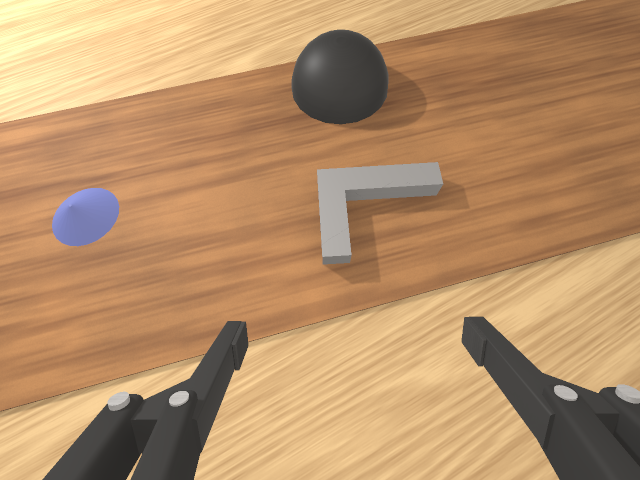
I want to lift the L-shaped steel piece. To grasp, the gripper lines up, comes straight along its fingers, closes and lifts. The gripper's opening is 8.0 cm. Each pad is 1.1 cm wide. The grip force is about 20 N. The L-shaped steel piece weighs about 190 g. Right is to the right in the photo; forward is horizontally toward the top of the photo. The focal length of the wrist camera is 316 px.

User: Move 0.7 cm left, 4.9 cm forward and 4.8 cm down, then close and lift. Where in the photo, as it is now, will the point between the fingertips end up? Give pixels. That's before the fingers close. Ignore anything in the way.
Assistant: [331, 254]

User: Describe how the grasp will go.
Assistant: It's held firmly, and lifts cleanly.
